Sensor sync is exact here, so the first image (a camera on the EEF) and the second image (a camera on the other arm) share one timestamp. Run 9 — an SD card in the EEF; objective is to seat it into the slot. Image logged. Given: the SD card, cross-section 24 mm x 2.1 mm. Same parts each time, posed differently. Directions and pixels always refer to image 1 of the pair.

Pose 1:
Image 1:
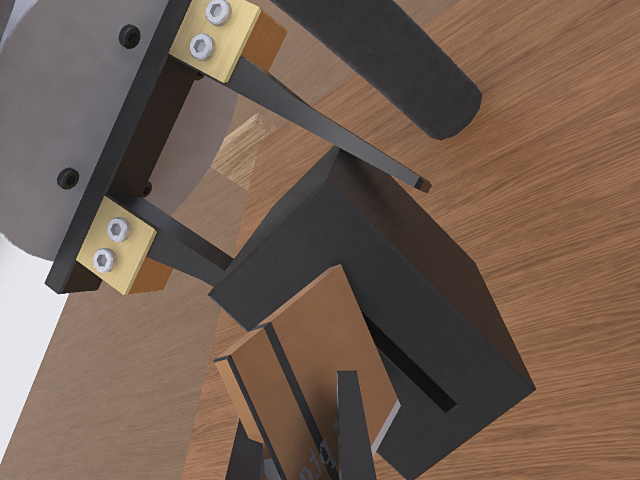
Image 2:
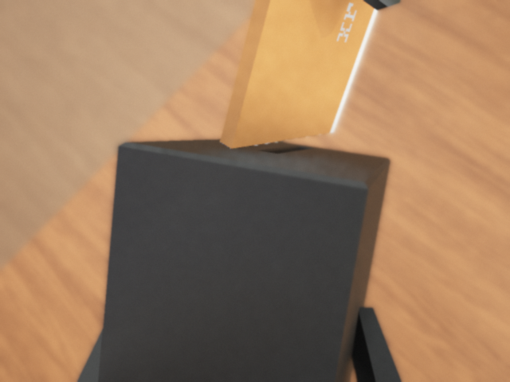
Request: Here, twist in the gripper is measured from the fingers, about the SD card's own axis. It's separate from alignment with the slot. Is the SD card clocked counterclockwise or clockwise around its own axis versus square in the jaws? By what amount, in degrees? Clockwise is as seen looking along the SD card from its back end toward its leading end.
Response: 24 degrees counterclockwise

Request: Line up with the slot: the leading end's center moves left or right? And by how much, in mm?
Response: 5.2 mm right

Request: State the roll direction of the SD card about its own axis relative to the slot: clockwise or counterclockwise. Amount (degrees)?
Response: 20 degrees clockwise

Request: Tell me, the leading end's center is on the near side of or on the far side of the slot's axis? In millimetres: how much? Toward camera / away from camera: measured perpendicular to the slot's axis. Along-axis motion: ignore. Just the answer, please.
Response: 4.8 mm to the near side
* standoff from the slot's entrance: 1.9 mm

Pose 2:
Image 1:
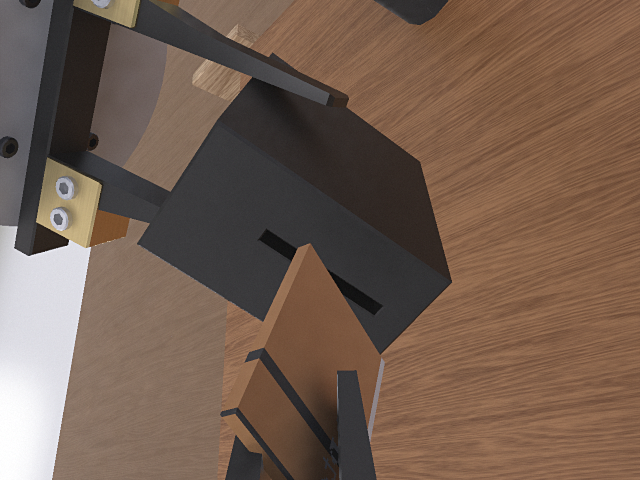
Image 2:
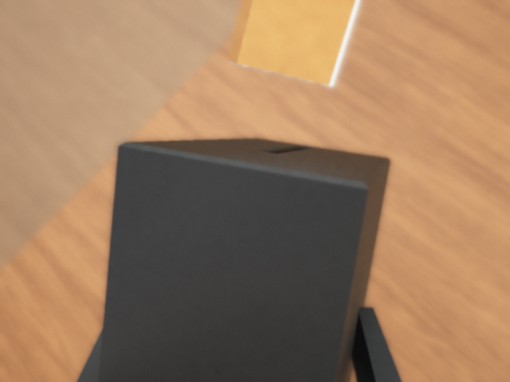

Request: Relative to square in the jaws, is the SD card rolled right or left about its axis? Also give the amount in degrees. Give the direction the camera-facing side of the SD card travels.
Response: 29 degrees left

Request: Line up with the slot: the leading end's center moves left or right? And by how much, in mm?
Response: 3.9 mm left

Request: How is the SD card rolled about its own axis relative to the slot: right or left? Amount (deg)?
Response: 25 degrees right

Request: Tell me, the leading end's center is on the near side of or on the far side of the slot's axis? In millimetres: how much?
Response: 1.3 mm to the near side
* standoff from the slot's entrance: 11.3 mm

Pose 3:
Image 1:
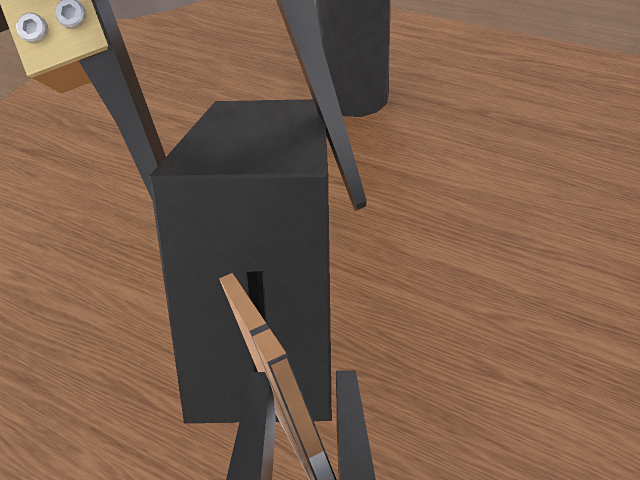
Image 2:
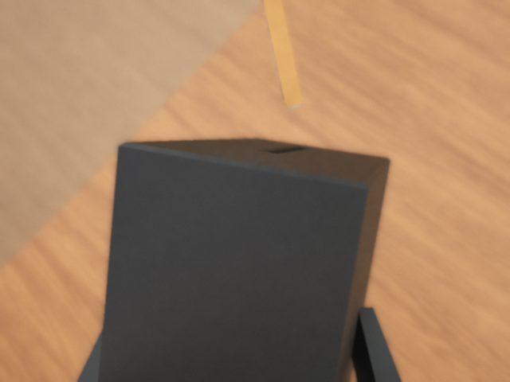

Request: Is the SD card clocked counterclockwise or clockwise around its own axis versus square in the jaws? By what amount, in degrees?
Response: 18 degrees counterclockwise

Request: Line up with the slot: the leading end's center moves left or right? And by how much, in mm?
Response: 0.7 mm right

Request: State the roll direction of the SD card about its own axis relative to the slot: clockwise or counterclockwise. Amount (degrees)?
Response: 16 degrees counterclockwise

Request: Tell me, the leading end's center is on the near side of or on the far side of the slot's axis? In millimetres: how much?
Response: 3.5 mm to the near side
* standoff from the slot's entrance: 7.2 mm
